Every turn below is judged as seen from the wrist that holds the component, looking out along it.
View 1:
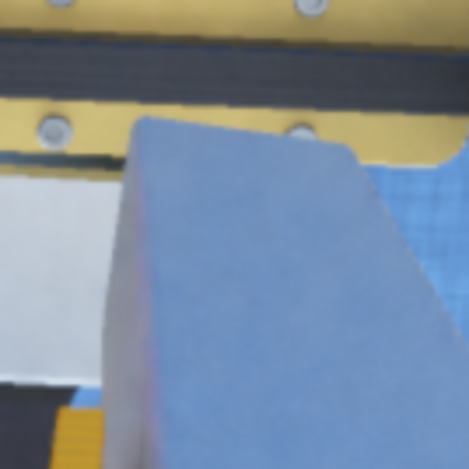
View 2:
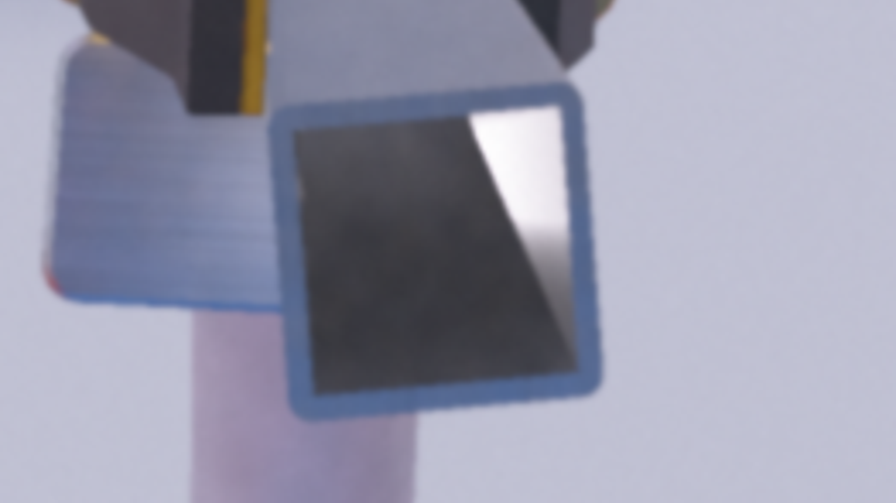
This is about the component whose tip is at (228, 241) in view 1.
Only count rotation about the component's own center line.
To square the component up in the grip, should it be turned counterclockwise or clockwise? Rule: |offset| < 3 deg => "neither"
counterclockwise
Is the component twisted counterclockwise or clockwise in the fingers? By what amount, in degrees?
7 deg clockwise
